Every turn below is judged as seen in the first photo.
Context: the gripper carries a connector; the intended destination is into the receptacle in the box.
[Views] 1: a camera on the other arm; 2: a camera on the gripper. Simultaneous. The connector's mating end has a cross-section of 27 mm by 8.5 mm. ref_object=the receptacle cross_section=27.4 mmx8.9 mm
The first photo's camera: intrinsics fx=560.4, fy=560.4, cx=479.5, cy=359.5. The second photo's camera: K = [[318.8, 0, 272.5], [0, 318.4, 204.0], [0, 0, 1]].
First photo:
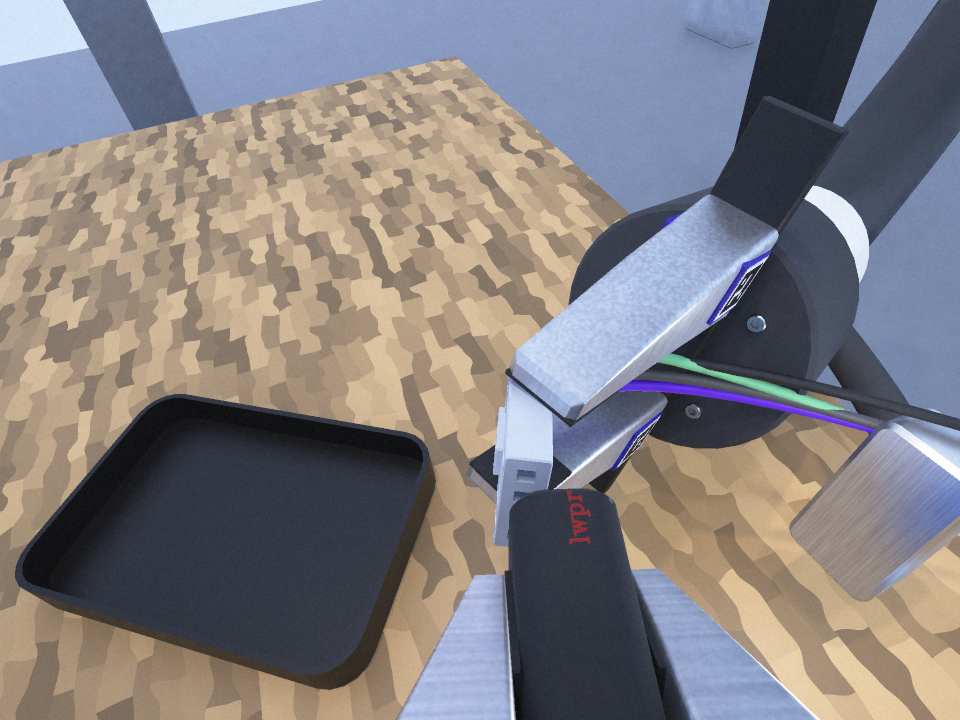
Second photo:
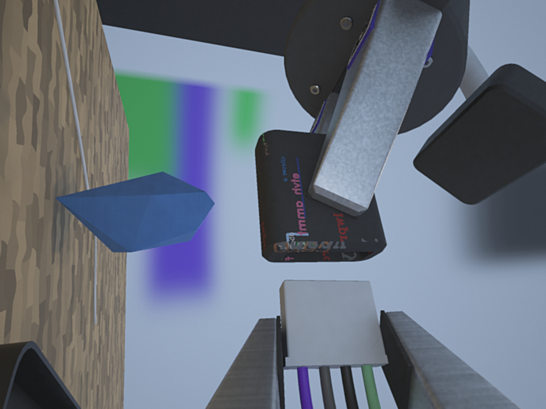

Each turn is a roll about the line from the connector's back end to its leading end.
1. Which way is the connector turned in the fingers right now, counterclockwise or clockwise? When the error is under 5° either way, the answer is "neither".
counterclockwise
